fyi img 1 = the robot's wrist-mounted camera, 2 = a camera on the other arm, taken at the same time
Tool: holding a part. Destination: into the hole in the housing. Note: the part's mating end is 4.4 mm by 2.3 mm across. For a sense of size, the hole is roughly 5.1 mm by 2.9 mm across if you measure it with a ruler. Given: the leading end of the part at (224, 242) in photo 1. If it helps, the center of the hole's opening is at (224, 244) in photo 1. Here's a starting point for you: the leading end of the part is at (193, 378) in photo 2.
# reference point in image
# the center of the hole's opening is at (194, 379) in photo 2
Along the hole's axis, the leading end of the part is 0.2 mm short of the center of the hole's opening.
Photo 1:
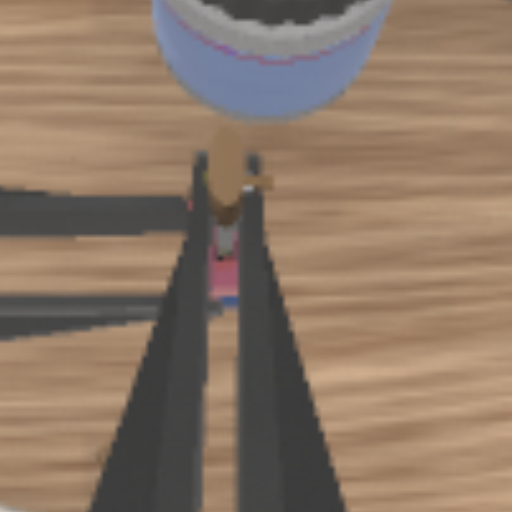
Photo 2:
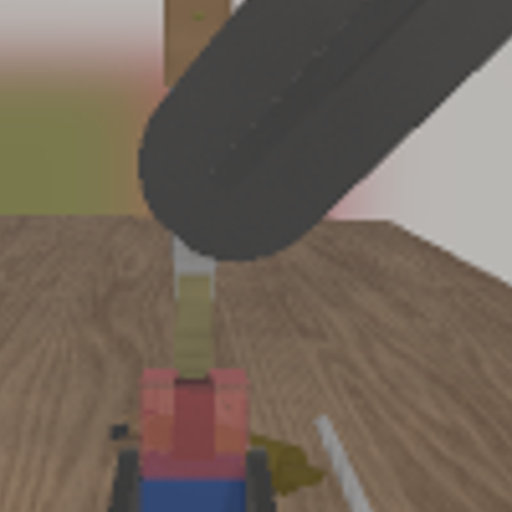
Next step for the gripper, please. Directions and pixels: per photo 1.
It's lined up and straight, so push it straight in.
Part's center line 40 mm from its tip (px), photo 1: (226, 183)
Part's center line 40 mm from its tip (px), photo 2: (198, 47)
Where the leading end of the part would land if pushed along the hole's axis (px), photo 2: (193, 379)
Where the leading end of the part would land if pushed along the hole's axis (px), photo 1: (224, 242)
